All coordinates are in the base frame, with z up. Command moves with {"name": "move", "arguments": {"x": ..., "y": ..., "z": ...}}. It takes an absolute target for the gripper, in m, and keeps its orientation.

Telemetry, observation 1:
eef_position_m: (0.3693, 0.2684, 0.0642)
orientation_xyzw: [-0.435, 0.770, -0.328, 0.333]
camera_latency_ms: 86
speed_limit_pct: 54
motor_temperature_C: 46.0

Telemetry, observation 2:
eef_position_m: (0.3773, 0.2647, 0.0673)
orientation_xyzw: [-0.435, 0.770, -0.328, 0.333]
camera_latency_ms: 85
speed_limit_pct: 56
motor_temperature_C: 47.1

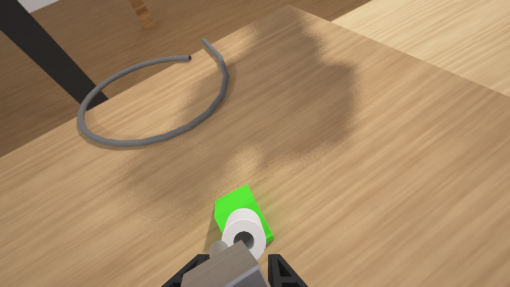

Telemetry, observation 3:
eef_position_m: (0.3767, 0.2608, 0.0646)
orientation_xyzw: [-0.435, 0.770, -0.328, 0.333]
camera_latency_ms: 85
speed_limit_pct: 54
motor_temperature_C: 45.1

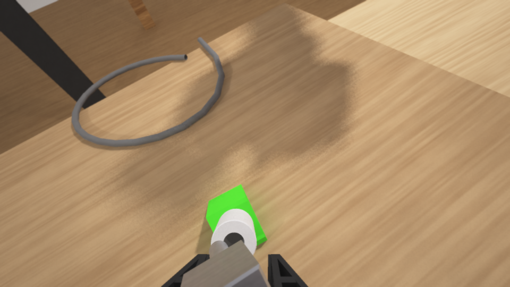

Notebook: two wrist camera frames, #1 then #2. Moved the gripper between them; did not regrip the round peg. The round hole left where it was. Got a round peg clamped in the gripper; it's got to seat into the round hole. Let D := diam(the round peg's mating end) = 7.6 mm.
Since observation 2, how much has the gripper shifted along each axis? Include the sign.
(-0.0006, -0.0039, -0.0027)
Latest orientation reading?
[-0.435, 0.770, -0.328, 0.333]
